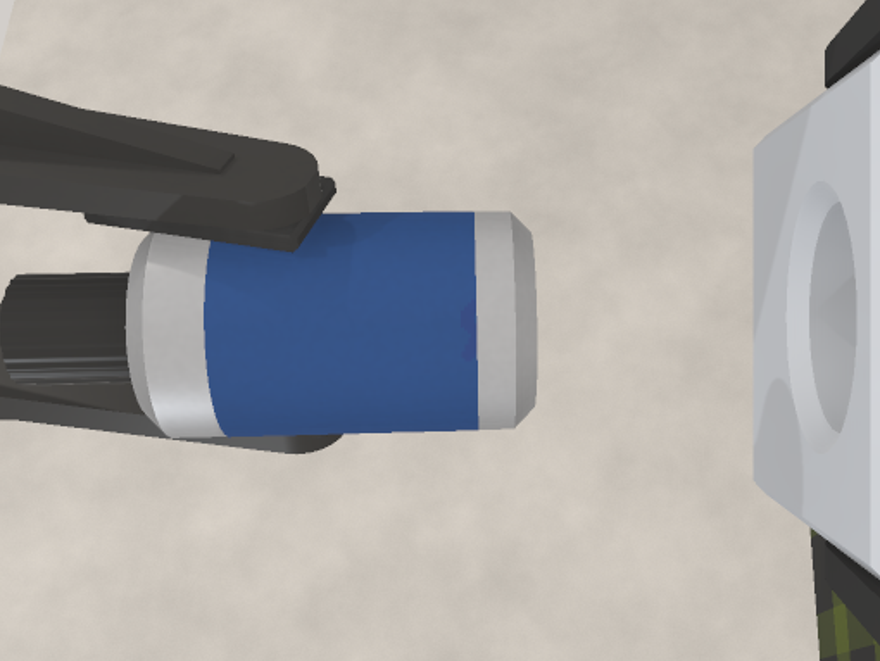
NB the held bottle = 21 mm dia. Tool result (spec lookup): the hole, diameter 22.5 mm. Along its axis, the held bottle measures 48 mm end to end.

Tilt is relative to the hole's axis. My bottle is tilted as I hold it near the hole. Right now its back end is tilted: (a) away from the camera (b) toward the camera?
b

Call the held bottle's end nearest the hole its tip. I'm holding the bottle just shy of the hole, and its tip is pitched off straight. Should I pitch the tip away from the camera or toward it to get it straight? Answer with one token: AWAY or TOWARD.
TOWARD
